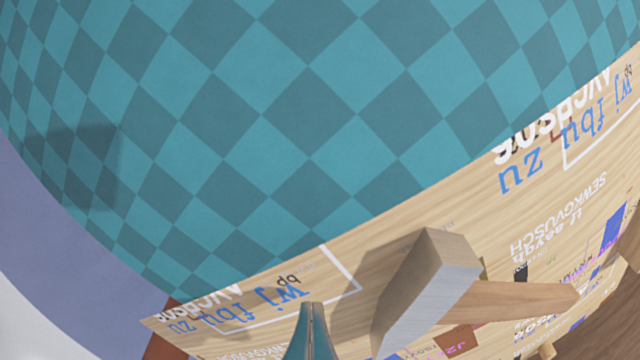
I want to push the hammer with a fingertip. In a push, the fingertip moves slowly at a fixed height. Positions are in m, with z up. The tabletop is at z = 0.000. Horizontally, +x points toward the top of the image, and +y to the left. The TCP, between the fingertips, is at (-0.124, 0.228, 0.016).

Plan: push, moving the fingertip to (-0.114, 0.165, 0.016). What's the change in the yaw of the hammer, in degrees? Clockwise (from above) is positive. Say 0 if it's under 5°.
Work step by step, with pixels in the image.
The push goes from (311, 304) to (446, 282).
In the image, it goes mostly right.
The center of mass is at (431, 301). Projected to the push's height, it's at (434, 307).
The push's line passes above the center of mass.
Pushing right, above the center of mass, turns it clockwise.
Answer: 23

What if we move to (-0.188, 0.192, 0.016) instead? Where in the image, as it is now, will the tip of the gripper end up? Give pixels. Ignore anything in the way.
(369, 356)

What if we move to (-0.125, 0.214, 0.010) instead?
(341, 294)

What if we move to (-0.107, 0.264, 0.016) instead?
(226, 277)
